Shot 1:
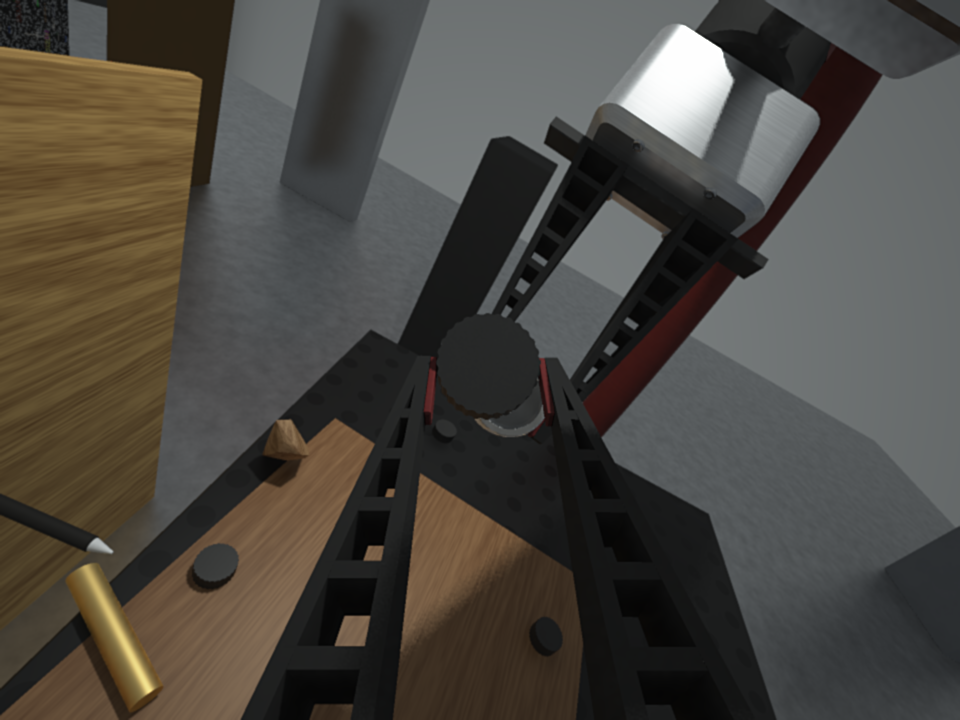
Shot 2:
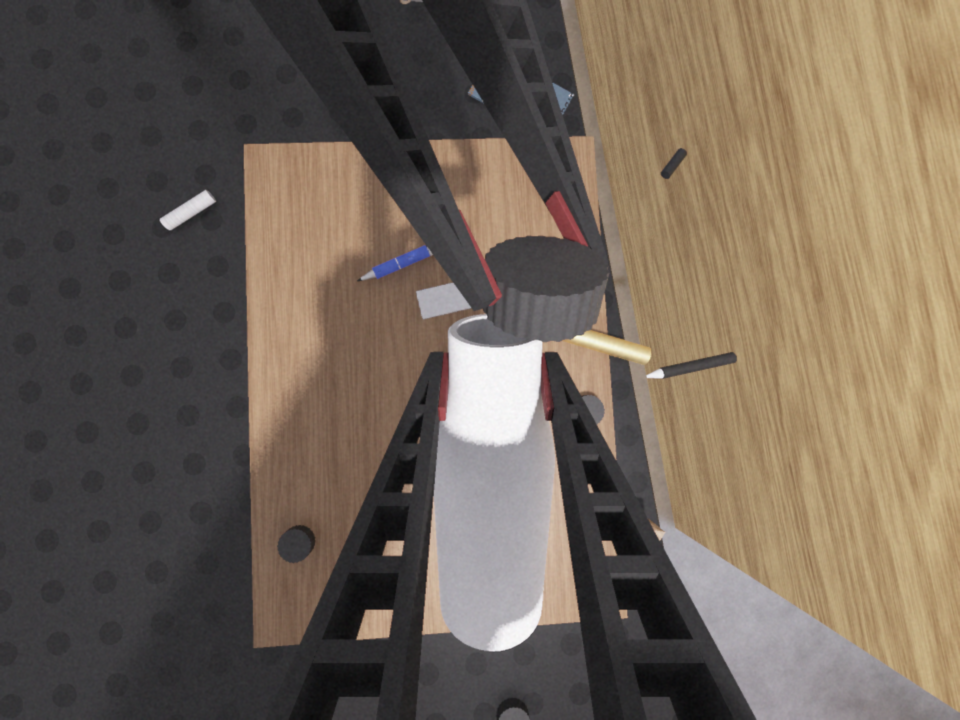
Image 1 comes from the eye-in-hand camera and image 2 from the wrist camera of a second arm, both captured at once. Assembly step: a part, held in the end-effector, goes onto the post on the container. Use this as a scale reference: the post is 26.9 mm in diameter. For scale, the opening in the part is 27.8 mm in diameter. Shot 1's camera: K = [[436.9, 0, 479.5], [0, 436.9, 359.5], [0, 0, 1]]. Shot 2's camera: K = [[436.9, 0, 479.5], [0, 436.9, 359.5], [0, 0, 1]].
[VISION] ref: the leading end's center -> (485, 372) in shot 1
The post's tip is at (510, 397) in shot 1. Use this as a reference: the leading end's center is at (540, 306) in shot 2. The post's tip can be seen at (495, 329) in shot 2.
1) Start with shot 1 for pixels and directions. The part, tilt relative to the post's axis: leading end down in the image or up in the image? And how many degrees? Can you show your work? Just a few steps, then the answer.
Leading end at (485, 372)
10 mm back along its center line: (488, 364)
If it were straight, that would be at (483, 372)
The difference has a component of 7.3 px up in the image
At about 3.25 px/mm, that's 7.3 / 3.25 = 2.2 mm
Its back end leans asin(2.2 / 10) = 13° that way, so its leading end points down in the image
=> Down, 13°
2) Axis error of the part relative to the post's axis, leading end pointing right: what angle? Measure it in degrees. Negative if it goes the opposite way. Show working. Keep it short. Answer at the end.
Leading end at (485, 372)
10 mm back along its center line: (488, 364)
If it were straight, that would be at (483, 372)
The difference has a component of 4.3 px right
At about 3.25 px/mm, that's 4.3 / 3.25 = 1.3 mm
Its back end leans asin(1.3 / 10) = 7° that way, so its leading end points left
=> -7
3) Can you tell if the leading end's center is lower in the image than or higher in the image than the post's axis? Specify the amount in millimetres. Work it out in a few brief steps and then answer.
Leading end at (485, 372), post at (510, 397)
Gap along the axis ≈ 7.6 mm
Pushed straight on, it lands at (486, 372)
Its miss has a component of 25.6 px up in the image
Scale that way ≈ 2.89 px/mm
Offset = 25.6 / 2.89 = 8.9 mm
=> Higher, 8.9 mm
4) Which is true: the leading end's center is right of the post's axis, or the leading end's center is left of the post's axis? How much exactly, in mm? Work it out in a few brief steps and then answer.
Leading end at (485, 372), post at (510, 397)
Gap along the axis ≈ 7.6 mm
Pushed straight on, it lands at (486, 372)
Its miss has a component of 24.4 px left
Scale that way ≈ 2.89 px/mm
Offset = 24.4 / 2.89 = 8.4 mm
=> Left, 8.4 mm
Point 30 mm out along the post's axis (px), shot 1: (511, 404)
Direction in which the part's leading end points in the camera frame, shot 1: [-0.07, 0.25, 0.97]
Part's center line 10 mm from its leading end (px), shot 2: (544, 273)
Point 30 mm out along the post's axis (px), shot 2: (497, 219)
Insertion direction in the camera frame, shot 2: [0.00, 0.90, 0.44]
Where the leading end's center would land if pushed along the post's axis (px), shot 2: (538, 332)
